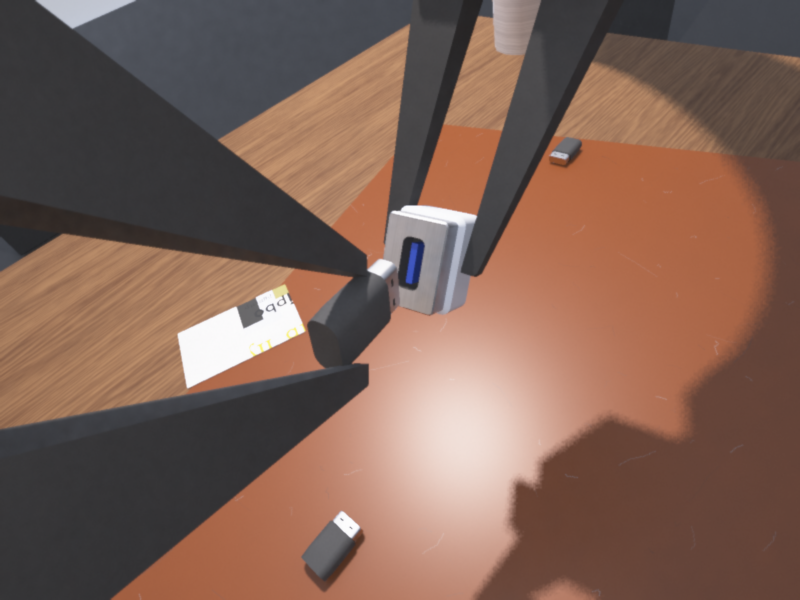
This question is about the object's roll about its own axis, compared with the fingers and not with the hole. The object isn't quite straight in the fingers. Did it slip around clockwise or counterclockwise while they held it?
It slipped around clockwise, 23.6 degrees.

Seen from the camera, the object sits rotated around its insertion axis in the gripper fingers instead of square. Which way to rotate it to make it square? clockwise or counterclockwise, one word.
counterclockwise

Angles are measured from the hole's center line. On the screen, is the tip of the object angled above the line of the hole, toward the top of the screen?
Yes

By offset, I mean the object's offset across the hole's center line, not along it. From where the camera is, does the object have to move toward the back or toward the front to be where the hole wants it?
front

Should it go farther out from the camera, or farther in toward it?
Farther in toward the camera, 1.3 mm.

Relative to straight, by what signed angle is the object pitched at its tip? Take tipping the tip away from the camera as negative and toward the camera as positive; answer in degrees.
+13.8°

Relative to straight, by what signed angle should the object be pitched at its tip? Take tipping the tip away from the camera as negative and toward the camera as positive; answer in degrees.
-13.8°

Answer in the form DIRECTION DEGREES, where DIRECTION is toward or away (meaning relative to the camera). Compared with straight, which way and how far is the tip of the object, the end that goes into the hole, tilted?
toward 13.8

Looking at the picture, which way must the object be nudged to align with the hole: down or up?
Up

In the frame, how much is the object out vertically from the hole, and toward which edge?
3.7 mm, toward the bottom edge

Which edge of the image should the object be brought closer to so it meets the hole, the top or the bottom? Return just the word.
top
